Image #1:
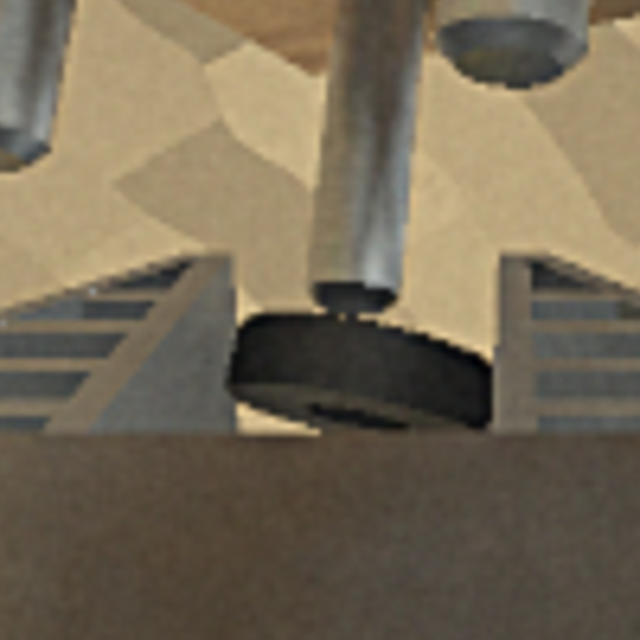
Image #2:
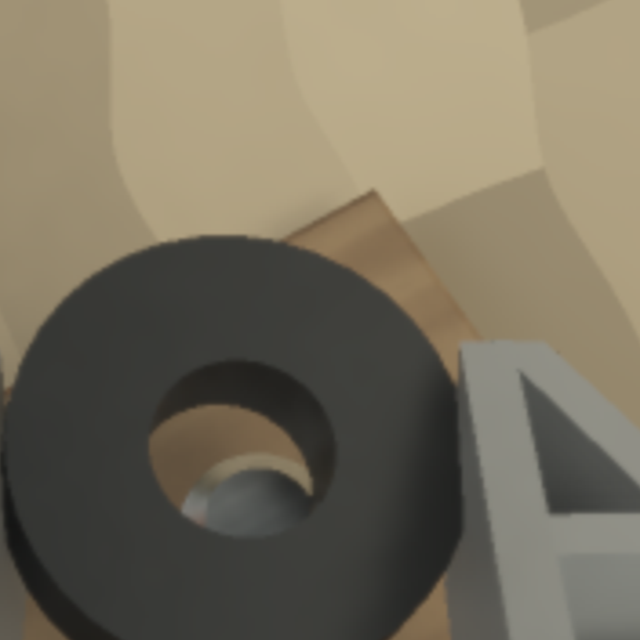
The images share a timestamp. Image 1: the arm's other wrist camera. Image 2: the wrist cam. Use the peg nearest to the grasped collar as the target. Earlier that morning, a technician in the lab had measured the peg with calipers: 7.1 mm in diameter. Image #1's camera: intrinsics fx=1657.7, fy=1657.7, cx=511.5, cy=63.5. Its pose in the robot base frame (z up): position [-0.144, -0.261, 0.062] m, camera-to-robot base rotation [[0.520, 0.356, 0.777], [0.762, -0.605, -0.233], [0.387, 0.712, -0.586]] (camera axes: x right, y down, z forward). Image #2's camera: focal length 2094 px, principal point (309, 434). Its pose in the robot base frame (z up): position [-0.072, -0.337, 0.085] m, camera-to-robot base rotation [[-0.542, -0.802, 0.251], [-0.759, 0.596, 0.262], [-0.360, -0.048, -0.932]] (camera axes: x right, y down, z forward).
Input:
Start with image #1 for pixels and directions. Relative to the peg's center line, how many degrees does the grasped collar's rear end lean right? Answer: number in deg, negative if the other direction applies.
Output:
-7
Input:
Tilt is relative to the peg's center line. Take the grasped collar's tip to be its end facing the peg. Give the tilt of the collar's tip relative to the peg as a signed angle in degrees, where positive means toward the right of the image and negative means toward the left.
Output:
+7°
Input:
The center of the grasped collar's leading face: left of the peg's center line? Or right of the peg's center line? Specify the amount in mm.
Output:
right, 1.8 mm
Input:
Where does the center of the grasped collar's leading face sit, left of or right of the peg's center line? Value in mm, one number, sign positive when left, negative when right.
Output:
-1.8
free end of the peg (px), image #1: (350, 308)
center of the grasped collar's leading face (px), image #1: (372, 348)
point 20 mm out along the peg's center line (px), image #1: (320, 599)
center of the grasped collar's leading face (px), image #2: (223, 488)
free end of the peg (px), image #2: (261, 520)
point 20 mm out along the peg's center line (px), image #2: (298, 343)
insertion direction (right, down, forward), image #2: [-0.09, 0.35, 0.93]
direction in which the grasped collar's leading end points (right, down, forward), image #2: [-0.20, 0.36, 0.91]
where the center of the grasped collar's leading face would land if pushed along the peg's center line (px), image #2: (220, 508)
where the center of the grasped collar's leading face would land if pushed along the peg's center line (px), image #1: (376, 311)
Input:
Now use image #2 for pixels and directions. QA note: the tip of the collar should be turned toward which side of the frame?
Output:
Right
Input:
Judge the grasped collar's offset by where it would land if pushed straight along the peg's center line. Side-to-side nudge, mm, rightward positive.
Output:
1.9 mm
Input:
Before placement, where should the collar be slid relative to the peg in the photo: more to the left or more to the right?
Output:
It should be slid more to the right.
